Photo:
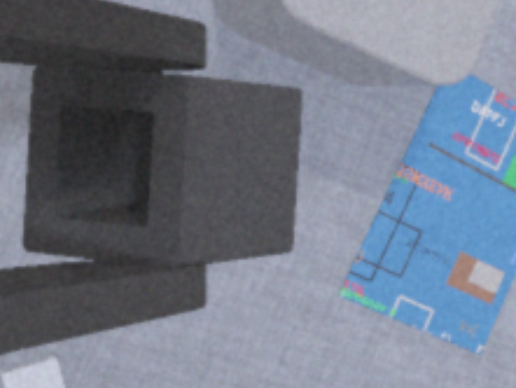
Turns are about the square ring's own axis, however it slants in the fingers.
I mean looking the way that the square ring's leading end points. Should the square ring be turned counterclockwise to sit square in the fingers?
yes
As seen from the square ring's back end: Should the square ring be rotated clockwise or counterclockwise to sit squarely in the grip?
counterclockwise
